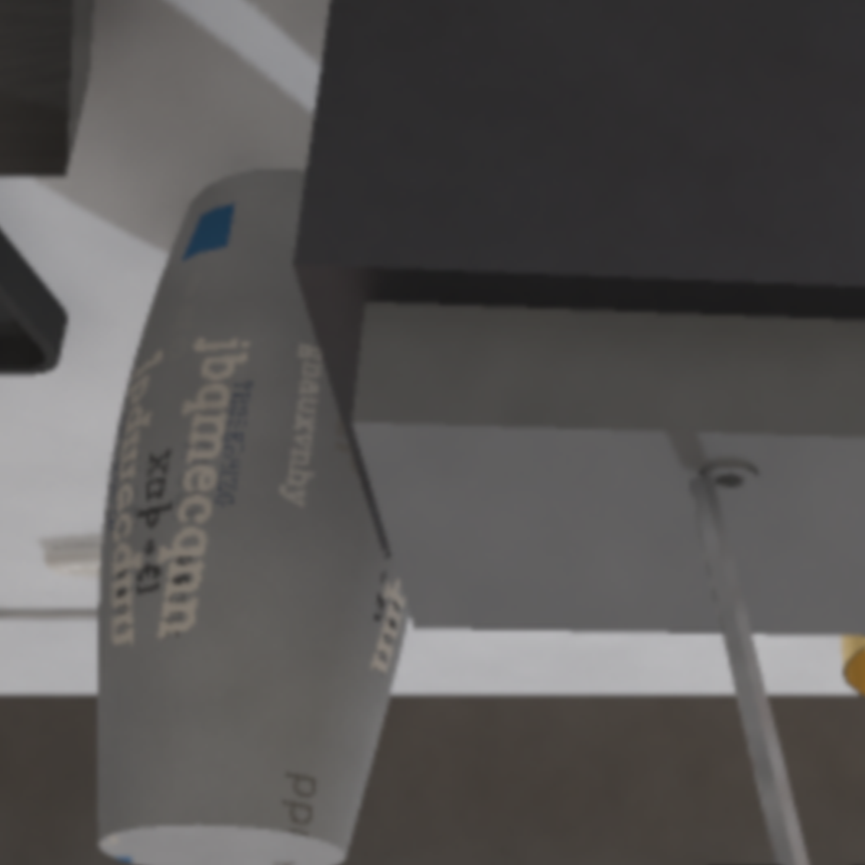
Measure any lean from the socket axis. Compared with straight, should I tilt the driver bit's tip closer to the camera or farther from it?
Closer to the camera.
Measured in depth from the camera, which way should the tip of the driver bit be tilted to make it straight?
Toward the camera
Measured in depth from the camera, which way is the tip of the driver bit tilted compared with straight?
Away from the camera
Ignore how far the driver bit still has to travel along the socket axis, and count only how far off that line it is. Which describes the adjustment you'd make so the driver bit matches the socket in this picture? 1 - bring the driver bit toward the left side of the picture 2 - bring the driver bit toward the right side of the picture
2
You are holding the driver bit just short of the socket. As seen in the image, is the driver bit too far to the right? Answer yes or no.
No
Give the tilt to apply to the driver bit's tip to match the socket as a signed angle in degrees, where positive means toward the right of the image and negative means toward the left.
+10°
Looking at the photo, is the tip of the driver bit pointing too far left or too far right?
It's pointing too far left.
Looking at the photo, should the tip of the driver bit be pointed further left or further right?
It should be pointed further right.
